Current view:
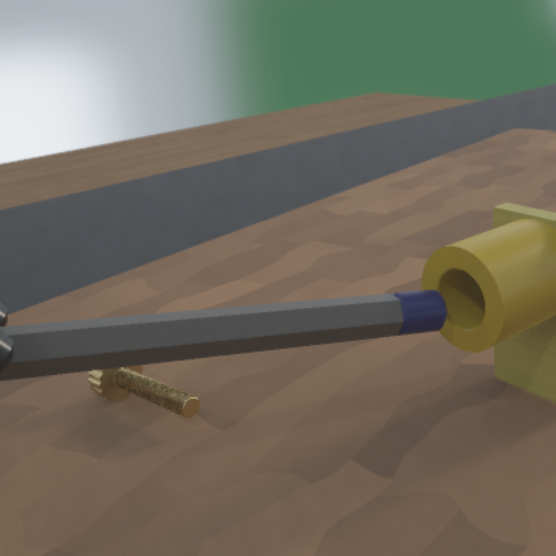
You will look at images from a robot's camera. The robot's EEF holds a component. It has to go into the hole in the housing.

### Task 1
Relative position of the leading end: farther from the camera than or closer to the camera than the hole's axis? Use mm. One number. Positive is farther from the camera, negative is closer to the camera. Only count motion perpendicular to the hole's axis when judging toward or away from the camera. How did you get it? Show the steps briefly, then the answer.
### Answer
Leading end at (437, 310), hole at (460, 299)
Gap along the axis ≈ 4.6 mm
Pushed straight in, it lands at (451, 304)
Its miss has a component of 10.6 px farther from the camera
Scale that way ≈ 2.72 px/mm
Offset = 10.6 / 2.72 = 3.9 mm
So: 3.9
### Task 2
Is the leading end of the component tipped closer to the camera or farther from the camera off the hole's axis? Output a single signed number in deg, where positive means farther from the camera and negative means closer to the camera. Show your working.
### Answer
If it were straight, the component would be seen about 50° from end-on
It's seen about 59° from end-on
Its tail end leans 59 - 50 = 9° farther from the camera, so its leading end points closer to the camera
So: -9
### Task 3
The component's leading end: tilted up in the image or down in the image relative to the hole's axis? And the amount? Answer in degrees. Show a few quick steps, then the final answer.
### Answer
Leading end at (437, 310)
50 mm back along its center line: (238, 329)
If it were straight, that would be at (265, 383)
The difference has a component of 61.5 px up in the image
At about 4.81 px/mm, that's 61.5 / 4.81 = 12.8 mm
Its tail end leans asin(12.8 / 50) = 15° that way, so its leading end points down in the image
So: 15 degrees down
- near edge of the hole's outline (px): (480, 291)
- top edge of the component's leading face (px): (434, 293)
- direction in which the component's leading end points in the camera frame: [0.88, -0.04, 0.47]
